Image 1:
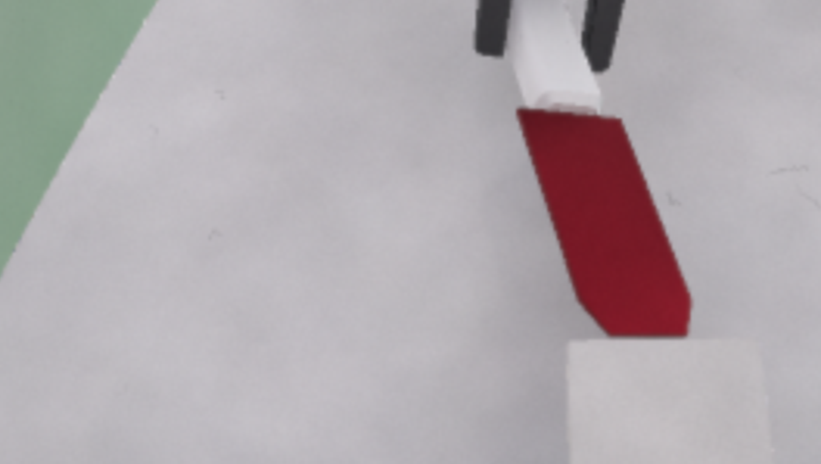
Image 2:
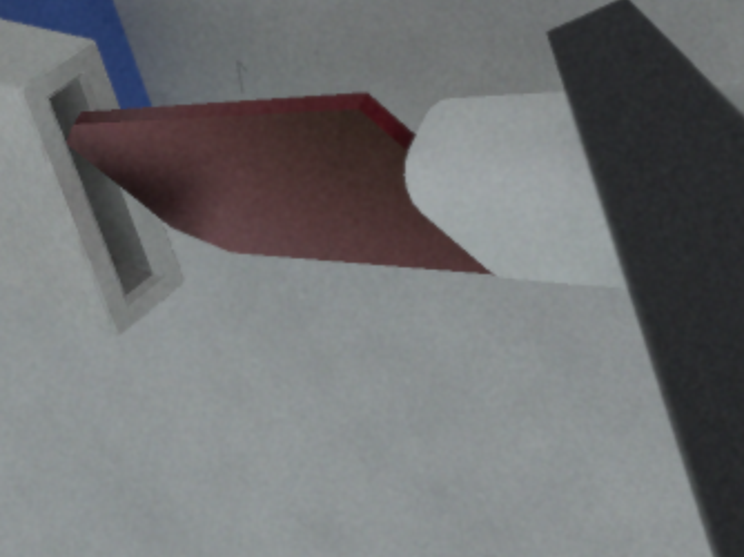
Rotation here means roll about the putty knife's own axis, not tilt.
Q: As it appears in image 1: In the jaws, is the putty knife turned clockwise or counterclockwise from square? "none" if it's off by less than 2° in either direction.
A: clockwise
